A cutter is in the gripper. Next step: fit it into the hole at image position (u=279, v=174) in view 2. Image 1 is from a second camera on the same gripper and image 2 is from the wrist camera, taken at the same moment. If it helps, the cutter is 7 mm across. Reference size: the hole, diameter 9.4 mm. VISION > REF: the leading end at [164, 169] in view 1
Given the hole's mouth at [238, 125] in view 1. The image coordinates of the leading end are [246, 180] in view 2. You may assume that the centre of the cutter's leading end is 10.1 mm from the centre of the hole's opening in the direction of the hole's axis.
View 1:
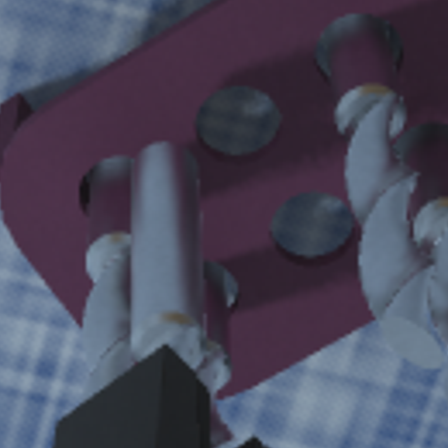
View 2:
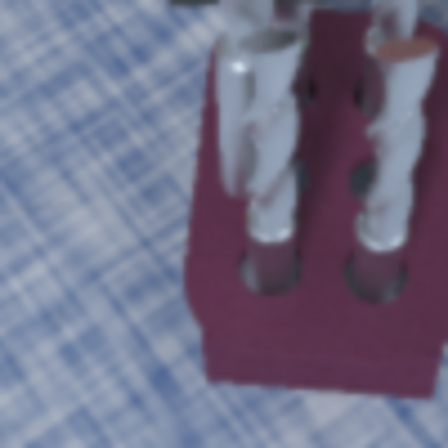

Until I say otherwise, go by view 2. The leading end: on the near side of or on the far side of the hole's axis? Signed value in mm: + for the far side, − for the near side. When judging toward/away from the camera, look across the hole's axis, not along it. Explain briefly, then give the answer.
View 2: leading end at [246, 180], hole at [279, 174]
View 1: leading end at [164, 169], hole at [238, 125]
Let g be the gap along the axis, d the offset away from view 2's camera, and s the offset to the right in view 2
s ≈ -4.9 mm
In view 2 it looks -0.9 mm out along the axis: 0.47 g + 0.88 d + 0.02 s = -0.9
In view 1 it looks 4.0 mm out along the axis: 0.43 g - 0.51 d + 0.74 s = 4.0
Solving: g = 10.2 mm, d = -6.4 mm
So: -6.4
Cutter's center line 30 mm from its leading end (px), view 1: [168, 314]
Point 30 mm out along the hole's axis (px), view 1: [247, 258]
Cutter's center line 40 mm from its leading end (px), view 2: [243, 26]
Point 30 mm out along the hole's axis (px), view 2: [278, 69]
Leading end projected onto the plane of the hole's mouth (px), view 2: [247, 211]
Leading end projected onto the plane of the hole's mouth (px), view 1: [164, 127]
